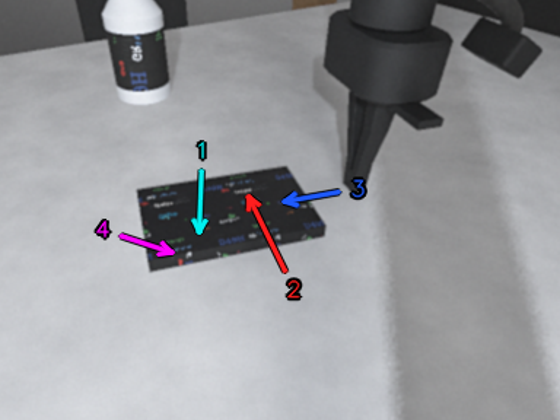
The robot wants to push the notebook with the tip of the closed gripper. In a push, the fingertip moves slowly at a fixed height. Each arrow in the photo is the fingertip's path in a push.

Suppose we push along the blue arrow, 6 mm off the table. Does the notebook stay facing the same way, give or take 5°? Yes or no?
Yes
